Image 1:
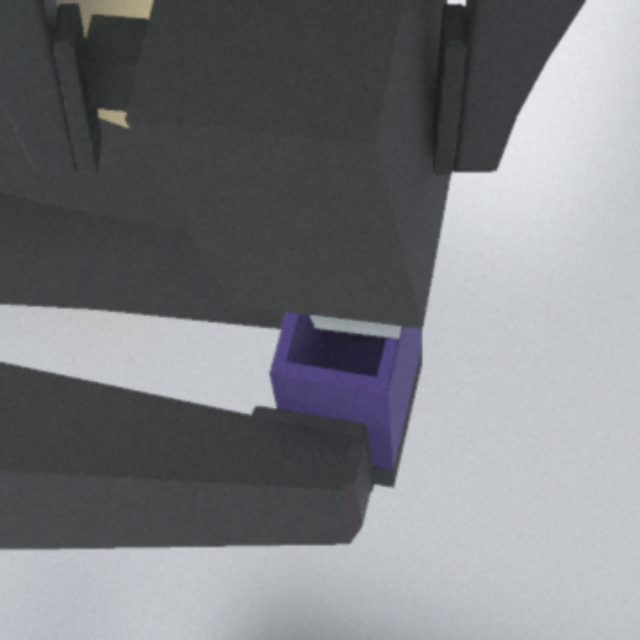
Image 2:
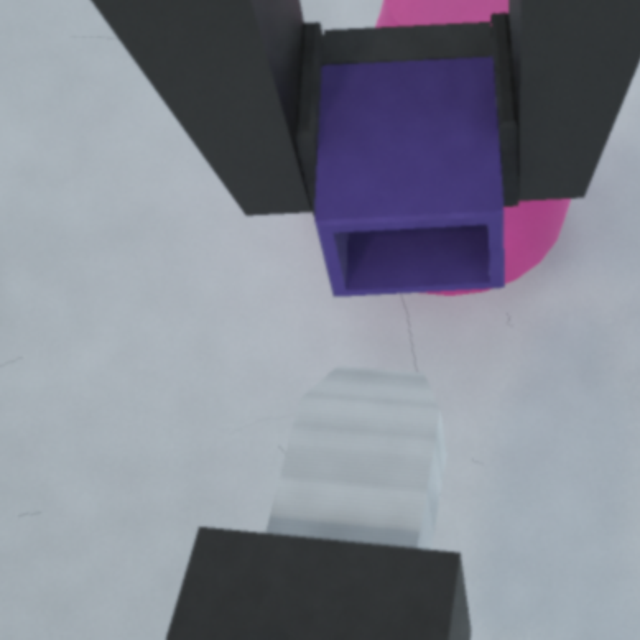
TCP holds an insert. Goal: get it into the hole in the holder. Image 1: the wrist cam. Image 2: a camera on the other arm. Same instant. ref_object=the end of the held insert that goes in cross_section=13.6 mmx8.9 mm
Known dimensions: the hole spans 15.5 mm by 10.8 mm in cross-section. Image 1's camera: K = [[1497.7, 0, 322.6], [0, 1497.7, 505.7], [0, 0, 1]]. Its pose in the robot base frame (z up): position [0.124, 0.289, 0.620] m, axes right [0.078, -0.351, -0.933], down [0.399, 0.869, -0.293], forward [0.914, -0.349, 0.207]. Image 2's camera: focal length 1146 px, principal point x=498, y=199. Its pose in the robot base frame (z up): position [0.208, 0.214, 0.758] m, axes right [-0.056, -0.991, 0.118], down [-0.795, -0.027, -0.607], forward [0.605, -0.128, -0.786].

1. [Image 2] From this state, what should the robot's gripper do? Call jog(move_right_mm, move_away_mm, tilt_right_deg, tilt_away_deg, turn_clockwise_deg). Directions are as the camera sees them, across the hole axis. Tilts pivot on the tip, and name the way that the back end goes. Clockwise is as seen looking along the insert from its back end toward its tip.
jog(3.2, -5.0, 10, 2, 1)
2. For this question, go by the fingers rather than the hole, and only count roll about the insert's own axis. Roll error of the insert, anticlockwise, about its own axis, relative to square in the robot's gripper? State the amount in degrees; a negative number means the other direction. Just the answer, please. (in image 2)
-11
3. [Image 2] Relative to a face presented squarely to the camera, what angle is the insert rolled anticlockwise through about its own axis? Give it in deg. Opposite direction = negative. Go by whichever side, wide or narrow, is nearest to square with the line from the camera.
12
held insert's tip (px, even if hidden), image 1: x=374, y=290
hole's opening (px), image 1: x=345, y=312
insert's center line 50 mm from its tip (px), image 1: x=292, y=39
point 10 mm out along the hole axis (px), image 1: x=340, y=265
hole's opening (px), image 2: x=414, y=258
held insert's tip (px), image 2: x=384, y=384
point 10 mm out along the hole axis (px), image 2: x=415, y=343
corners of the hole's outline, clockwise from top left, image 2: x=332, y=232, x=488, y=224, x=490, y=282, x=346, y=290
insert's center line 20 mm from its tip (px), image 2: x=344, y=577
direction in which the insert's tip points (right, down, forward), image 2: [0.11, -0.76, 0.63]
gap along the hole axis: 12 mm
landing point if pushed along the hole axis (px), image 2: x=384, y=284
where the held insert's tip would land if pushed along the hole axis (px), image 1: x=378, y=344
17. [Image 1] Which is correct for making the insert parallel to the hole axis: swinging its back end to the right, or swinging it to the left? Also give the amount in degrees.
right, 6°
